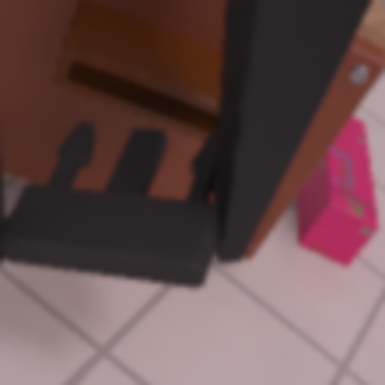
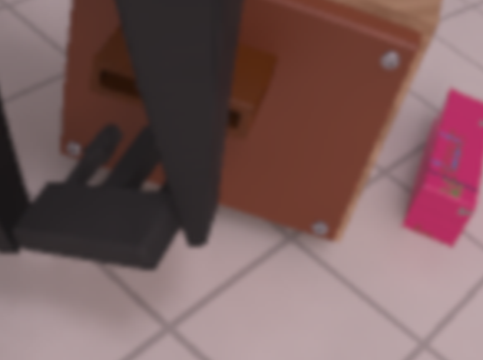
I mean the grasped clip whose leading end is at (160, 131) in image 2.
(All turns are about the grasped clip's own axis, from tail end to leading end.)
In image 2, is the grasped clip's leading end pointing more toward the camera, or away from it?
away

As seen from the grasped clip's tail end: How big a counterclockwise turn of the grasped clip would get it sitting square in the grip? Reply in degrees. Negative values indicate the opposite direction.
-10

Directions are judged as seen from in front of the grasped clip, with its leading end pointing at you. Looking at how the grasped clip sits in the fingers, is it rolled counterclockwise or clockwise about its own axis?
clockwise

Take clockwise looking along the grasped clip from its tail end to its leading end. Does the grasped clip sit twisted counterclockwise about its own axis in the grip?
yes
